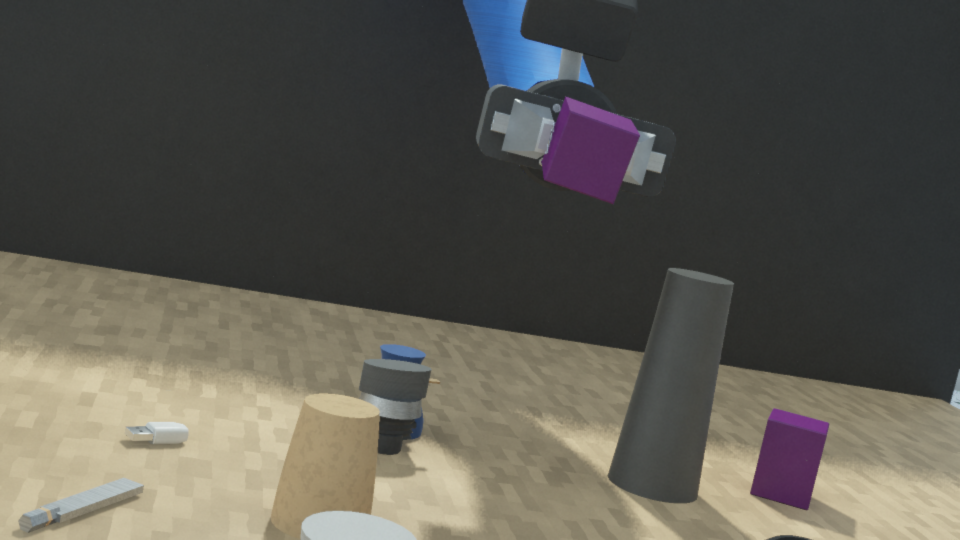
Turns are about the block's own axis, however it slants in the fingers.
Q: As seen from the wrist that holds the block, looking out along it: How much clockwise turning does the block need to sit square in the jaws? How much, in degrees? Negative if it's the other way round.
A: +5
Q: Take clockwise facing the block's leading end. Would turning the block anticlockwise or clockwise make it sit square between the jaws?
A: anticlockwise
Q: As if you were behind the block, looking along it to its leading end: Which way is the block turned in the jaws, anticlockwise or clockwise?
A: anticlockwise
